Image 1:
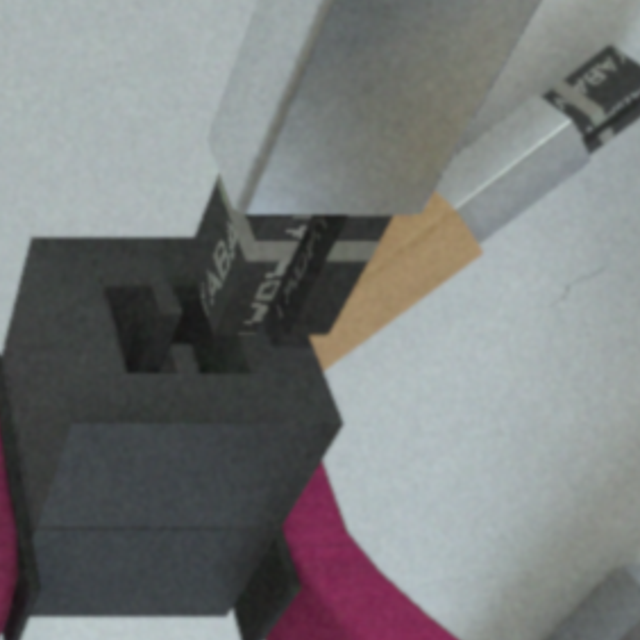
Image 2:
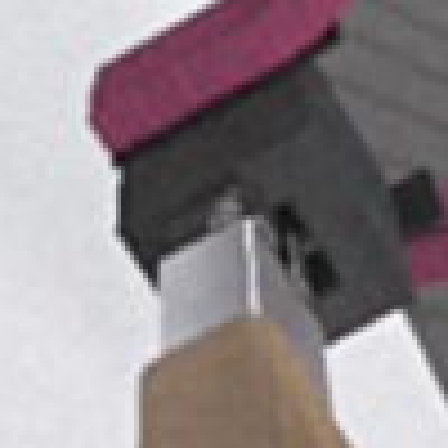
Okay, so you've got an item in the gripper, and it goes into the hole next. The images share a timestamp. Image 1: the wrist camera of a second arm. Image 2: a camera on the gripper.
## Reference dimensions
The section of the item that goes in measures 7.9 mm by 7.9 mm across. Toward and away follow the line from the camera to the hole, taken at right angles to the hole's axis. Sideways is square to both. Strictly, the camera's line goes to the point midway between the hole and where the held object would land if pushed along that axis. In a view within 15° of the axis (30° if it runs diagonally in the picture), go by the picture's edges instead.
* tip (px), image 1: x=254, y=296
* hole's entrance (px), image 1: x=177, y=324
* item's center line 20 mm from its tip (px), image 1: x=366, y=54
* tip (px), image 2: x=237, y=237
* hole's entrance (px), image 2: x=268, y=268
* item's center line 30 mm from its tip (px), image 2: x=250, y=425
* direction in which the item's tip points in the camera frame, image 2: [-0.10, -0.40, 0.91]
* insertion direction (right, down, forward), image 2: [-0.10, -0.40, 0.91]
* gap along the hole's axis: 2.5 mm
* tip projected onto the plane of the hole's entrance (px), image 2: x=236, y=224
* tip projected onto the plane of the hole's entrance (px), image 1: x=243, y=321
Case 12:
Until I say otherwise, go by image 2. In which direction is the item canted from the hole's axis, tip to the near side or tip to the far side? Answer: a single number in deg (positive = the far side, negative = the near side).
0
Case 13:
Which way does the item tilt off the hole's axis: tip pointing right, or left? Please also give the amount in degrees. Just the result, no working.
0°
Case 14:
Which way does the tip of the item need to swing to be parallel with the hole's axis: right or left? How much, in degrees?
0°
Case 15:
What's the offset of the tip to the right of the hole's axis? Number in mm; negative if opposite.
-2.3
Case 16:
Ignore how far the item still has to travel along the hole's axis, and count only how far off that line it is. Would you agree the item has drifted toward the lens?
Yes
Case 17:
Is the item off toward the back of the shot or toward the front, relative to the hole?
Toward the front
